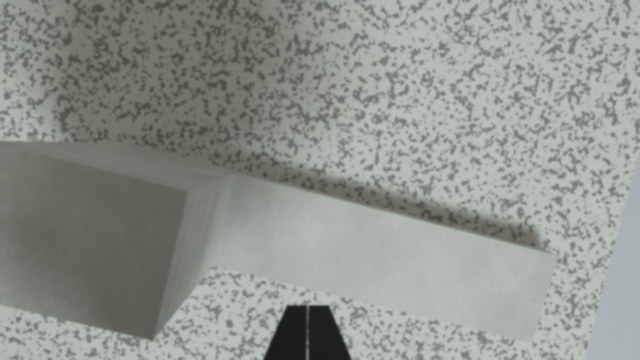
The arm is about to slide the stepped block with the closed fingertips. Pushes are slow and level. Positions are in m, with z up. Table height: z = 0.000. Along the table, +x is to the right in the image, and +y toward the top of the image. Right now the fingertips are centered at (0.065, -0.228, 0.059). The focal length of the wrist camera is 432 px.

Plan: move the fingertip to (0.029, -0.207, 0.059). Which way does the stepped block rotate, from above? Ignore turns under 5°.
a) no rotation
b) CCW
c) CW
a

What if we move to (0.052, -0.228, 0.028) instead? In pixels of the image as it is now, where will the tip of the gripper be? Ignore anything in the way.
(267, 278)

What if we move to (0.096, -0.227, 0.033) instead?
(403, 279)

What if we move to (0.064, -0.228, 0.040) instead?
(304, 290)
